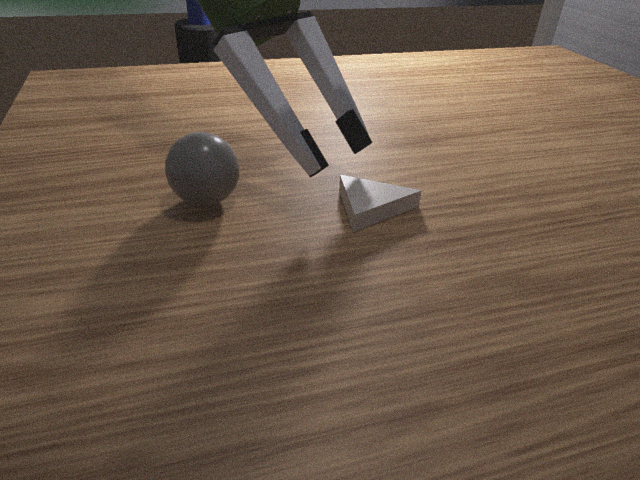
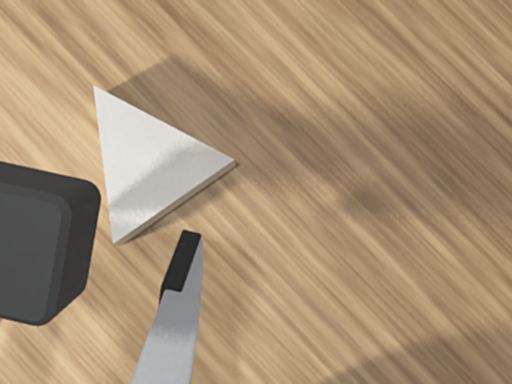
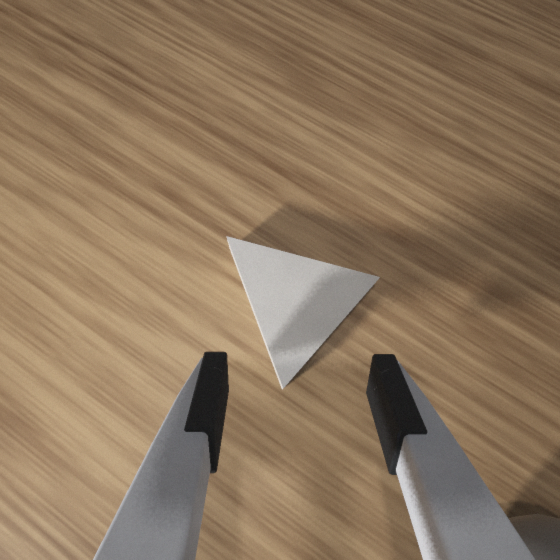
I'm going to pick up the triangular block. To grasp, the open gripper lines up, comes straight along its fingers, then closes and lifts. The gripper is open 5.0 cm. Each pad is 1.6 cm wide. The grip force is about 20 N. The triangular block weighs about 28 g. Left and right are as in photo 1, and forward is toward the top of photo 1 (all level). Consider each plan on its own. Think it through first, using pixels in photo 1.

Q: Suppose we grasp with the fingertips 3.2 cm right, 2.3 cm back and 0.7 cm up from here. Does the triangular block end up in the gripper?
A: Open fingertips: (366, 177) and (403, 155)
Their height above the table: 4.0 cm
Way in: clear.
Between the pads: nothing. They close 2.7 cm short of it.
Answer: No.

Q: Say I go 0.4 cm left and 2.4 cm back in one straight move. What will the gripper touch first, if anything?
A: Path of the gripper's tip: (342, 159) to (338, 173)
Height above the table: 3.3 cm to 3.3 cm
Nothing is in the way.
Answer: Nothing
